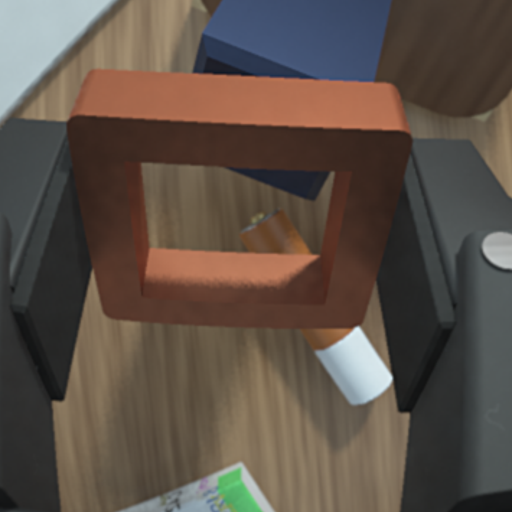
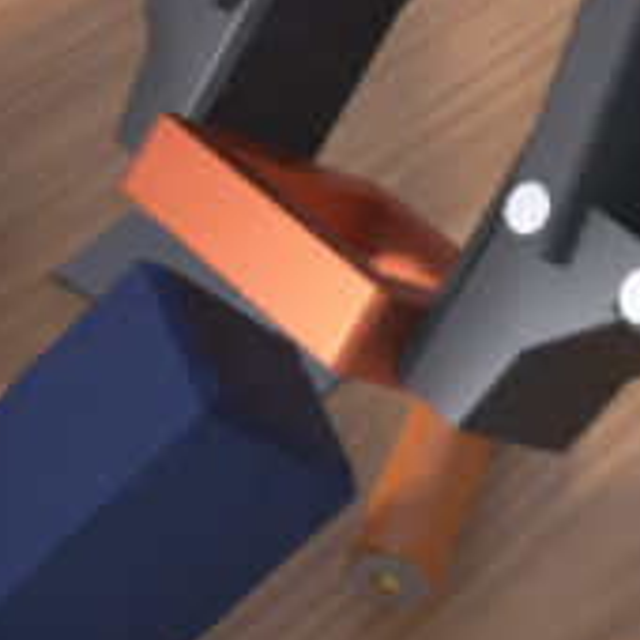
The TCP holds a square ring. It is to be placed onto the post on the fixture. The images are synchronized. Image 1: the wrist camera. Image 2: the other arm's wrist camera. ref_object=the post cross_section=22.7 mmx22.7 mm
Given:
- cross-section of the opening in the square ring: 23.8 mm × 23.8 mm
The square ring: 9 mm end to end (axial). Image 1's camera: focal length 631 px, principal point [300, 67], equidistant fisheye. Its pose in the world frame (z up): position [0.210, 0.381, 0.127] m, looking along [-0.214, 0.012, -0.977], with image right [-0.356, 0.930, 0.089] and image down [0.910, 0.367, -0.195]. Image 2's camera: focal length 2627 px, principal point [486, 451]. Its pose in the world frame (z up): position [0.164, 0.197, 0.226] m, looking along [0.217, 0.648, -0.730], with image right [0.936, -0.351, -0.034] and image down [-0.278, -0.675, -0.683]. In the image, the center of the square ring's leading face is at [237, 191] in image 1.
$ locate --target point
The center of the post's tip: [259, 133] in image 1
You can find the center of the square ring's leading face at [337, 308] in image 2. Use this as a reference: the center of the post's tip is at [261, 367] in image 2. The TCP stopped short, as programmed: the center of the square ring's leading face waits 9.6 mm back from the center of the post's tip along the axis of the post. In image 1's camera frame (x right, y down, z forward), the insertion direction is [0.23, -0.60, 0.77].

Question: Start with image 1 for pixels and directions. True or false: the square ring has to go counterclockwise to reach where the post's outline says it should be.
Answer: False.

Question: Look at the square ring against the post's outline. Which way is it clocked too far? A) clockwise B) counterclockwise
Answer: B

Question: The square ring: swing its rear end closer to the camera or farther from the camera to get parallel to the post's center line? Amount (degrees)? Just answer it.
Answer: farther, 10 degrees

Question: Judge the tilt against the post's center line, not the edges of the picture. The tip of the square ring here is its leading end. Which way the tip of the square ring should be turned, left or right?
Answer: It should be turned to the right.

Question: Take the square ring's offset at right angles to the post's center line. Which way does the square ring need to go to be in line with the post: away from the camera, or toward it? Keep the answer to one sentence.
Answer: It needs to go toward the camera.

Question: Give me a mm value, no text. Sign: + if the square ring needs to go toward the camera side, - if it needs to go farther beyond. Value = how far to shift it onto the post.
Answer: 1.3
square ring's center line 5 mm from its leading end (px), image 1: [236, 220]
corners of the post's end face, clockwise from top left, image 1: [207, 56], [350, 112], [305, 199], [182, 151]
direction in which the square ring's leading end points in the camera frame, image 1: [-0.05, -0.54, 0.84]
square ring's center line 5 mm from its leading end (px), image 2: [362, 265]
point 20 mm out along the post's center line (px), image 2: [404, 234]
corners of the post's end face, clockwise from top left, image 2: [168, 265], [294, 343], [353, 468], [224, 393]
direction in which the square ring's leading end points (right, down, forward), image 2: [-0.51, 0.83, 0.23]
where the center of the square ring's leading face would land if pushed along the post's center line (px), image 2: [269, 371]
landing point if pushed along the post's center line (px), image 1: [257, 139]
